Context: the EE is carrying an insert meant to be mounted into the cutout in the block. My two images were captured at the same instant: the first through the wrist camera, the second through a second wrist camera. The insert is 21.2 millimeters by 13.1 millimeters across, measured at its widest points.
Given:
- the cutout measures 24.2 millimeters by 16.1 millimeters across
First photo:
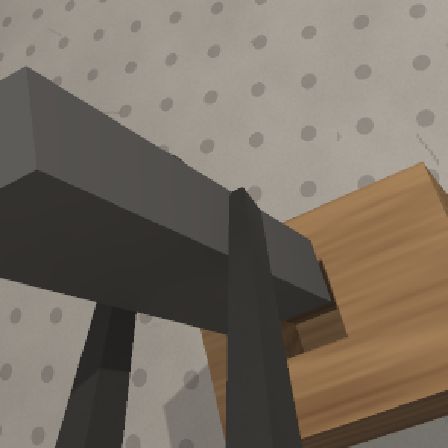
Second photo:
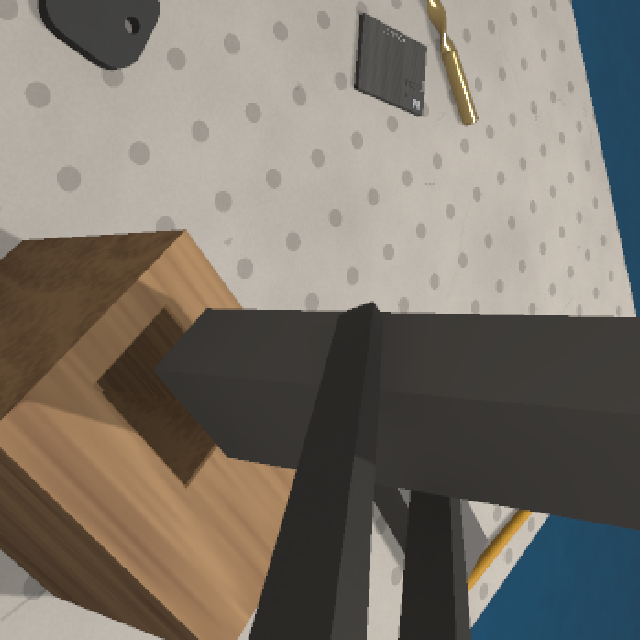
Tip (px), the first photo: [275, 289]
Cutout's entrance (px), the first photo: [281, 317]
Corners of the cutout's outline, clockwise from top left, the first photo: [222, 300], [320, 260], [346, 336], [241, 376]
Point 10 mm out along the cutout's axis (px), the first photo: [261, 311]
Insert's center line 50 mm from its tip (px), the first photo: [142, 233]
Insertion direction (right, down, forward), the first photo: [0.46, 0.40, 0.79]
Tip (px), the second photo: [216, 383]
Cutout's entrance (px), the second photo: [176, 396]
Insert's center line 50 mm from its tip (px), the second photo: [471, 409]
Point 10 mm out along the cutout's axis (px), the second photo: [216, 401]
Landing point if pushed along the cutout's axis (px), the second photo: [201, 382]
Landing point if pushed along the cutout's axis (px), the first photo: [282, 292]
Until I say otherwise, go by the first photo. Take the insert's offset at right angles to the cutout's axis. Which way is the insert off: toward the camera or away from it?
Away from the camera, 1 mm.
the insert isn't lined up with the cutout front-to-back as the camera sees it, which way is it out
back, away from the camera
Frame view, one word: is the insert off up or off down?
up
